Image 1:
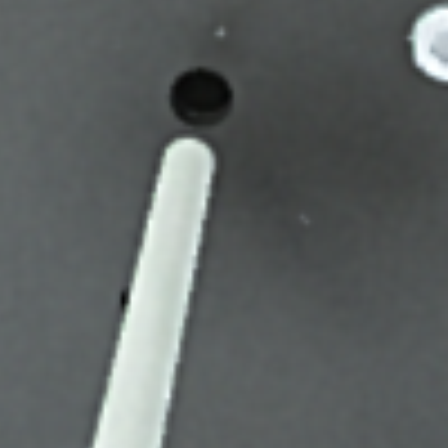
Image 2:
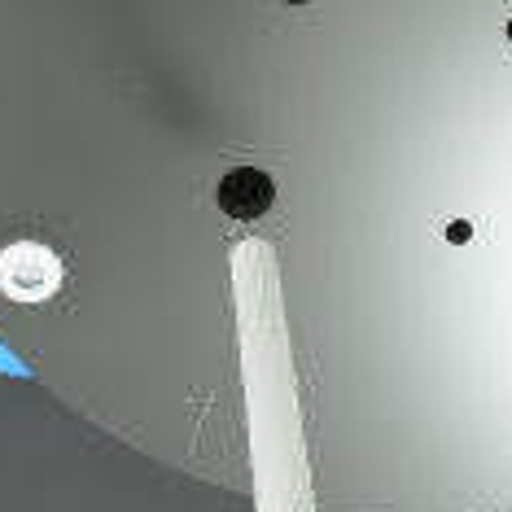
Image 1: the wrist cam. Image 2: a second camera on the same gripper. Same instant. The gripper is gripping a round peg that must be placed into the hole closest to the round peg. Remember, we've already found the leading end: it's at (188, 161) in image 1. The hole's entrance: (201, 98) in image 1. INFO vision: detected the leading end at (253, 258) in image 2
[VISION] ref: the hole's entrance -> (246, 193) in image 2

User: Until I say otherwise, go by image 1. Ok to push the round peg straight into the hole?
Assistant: Yes. It's lined up and straight, so push it straight in.
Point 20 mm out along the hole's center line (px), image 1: (180, 192)
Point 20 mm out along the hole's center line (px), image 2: (258, 288)
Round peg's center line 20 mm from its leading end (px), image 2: (267, 367)
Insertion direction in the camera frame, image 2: [-0.09, -0.47, 0.88]
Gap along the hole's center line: 14.0 mm
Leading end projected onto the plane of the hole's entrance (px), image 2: (244, 194)
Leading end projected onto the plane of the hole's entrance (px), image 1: (202, 97)
